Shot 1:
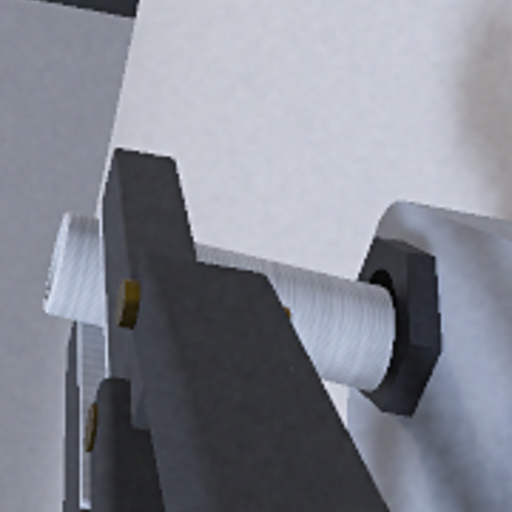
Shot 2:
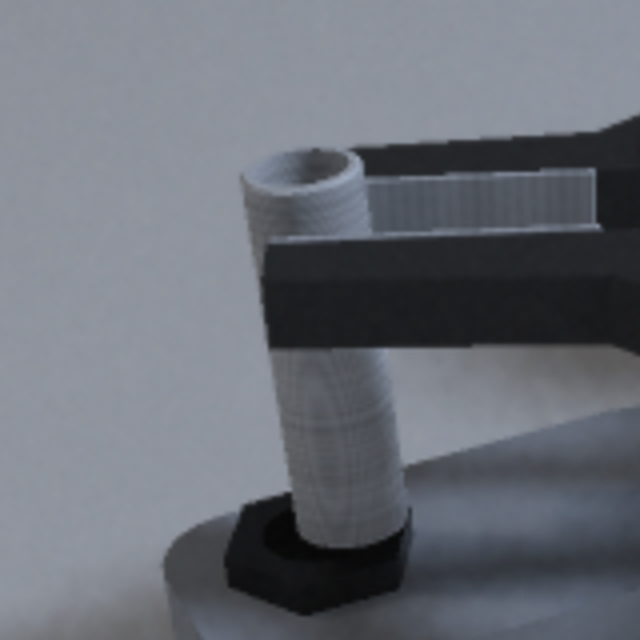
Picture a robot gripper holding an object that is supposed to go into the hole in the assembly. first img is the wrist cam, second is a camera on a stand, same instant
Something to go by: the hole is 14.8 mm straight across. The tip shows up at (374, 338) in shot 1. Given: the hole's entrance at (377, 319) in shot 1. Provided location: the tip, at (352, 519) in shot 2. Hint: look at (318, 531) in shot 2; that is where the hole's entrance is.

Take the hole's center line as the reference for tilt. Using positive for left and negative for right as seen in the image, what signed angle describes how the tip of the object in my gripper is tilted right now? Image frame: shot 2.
-2°

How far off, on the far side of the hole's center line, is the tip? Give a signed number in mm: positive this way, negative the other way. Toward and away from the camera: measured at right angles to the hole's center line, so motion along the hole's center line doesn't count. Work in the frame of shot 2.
-1

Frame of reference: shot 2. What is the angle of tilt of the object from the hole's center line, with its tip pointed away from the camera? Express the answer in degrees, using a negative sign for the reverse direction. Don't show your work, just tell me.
-2

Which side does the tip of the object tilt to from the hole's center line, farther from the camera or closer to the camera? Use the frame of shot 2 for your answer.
Closer

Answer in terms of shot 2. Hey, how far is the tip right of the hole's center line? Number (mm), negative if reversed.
5

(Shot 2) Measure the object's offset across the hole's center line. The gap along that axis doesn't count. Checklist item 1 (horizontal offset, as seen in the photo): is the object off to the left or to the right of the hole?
Right
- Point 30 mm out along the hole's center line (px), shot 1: (180, 283)
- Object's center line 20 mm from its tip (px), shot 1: (240, 305)
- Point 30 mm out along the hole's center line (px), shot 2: (294, 323)
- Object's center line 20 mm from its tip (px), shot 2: (332, 379)
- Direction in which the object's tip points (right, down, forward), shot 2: [0.11, 0.81, 0.58]
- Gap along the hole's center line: 2 mm
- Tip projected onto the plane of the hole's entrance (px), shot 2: (353, 529)
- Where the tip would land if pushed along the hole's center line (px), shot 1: (385, 340)

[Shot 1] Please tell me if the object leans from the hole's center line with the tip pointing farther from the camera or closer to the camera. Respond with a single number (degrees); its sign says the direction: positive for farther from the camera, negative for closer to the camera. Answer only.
-1
